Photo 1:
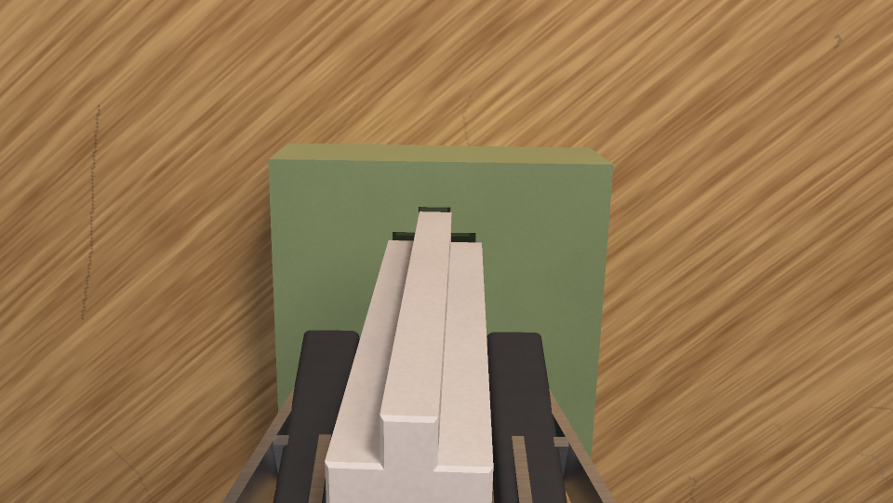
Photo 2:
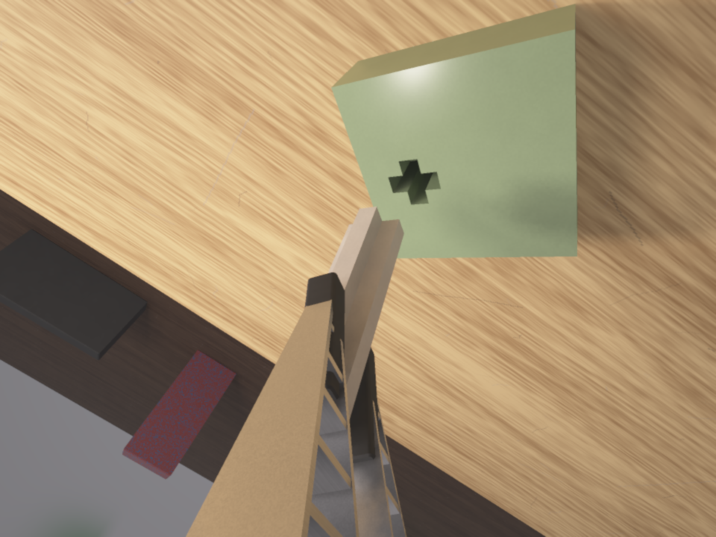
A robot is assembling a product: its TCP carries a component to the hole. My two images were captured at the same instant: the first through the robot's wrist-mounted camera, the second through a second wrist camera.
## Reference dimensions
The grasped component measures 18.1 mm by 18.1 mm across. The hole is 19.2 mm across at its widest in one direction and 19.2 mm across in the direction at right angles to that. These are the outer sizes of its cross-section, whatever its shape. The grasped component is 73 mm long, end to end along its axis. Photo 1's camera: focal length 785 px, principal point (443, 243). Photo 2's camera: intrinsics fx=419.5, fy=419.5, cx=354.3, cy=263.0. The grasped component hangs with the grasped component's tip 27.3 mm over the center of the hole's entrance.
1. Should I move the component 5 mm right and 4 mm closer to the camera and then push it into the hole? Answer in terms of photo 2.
No. Tilt the component's back end 5° left, pivoting on its leading end. Then make that move, and push it straight in.
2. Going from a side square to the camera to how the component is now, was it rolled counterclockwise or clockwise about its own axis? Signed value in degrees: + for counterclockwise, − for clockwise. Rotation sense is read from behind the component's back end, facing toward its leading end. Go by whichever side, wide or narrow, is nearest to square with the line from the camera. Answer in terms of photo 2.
33
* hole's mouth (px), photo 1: (433, 247)
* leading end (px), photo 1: (434, 255)
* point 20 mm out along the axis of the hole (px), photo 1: (434, 273)
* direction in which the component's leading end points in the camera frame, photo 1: [0.03, -0.33, 0.94]
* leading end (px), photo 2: (376, 228)
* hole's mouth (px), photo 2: (414, 182)
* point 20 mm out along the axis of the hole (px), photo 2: (398, 214)
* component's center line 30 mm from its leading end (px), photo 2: (352, 293)
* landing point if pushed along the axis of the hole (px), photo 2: (399, 184)
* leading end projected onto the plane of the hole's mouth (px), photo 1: (433, 222)
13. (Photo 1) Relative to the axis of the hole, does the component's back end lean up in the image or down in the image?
down
